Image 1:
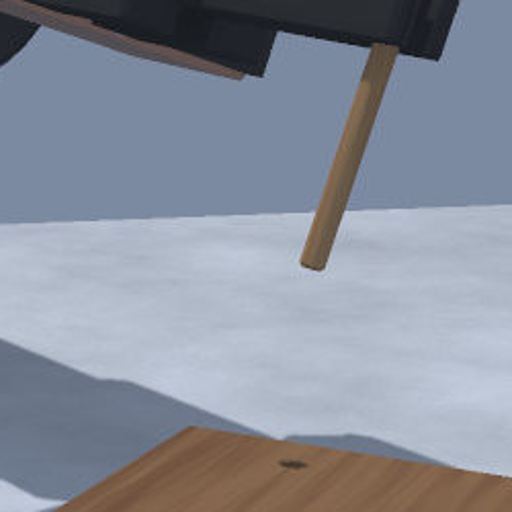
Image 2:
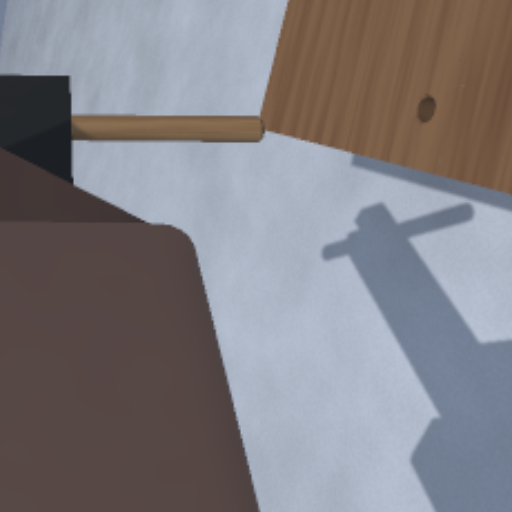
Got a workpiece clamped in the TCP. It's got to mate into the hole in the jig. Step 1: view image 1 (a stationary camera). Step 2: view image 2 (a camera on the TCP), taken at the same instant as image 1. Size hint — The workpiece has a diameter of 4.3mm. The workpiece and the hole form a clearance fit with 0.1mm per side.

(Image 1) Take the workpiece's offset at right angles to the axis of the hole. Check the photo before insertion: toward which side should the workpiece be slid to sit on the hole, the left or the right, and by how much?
The left, 1.3 mm
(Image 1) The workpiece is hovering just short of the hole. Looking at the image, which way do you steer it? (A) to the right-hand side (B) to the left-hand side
B
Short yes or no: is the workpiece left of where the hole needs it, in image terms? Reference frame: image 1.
No
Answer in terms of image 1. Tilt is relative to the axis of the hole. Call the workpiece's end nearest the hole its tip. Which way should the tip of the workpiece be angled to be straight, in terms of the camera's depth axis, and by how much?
Away from the camera, 10°
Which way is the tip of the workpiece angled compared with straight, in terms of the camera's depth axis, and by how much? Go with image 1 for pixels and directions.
Toward the camera, 10°
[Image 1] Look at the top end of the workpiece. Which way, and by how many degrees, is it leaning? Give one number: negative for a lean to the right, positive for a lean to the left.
-16°
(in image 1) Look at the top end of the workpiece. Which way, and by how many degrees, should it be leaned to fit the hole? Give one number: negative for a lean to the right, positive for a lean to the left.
+16°
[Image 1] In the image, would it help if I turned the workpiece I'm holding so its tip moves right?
Yes
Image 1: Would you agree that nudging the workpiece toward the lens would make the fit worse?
No
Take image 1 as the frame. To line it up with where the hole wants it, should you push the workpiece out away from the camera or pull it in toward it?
Pull in
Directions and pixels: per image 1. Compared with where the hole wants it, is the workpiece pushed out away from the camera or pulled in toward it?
Pushed out
